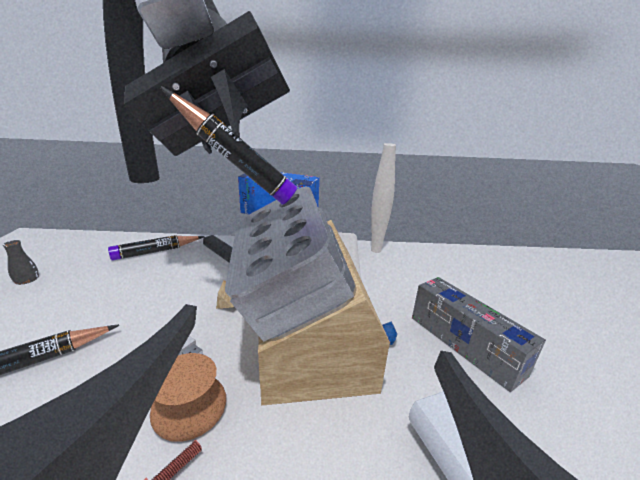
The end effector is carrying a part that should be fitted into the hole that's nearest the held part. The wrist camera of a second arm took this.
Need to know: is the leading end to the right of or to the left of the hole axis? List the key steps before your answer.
Leading end at (290, 196), hole at (291, 212)
Gap along the axis ≈ 12.4 mm
Pushed straight in, it lands at (297, 209)
Its miss has a component of 7.2 px to the right
Scale that way ≈ 1.26 px/mm
Offset = 7.2 / 1.26 = 5.7 mm
Final answer: Right
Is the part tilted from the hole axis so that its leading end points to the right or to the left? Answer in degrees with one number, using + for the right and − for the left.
19
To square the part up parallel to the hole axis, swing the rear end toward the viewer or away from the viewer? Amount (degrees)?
Toward, 9°
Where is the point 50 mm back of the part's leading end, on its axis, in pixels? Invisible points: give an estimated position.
(238, 152)
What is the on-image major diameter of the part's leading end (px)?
20 px
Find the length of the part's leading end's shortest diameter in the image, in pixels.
3 px
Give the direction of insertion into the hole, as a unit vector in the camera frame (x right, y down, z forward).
[0.45, 0.77, 0.46]
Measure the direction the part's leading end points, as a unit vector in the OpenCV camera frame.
[0.74, 0.61, 0.30]
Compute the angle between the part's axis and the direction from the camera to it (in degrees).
81°
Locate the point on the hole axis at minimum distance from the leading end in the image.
(283, 199)
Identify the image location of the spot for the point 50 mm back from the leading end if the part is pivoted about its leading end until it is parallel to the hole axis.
(256, 138)
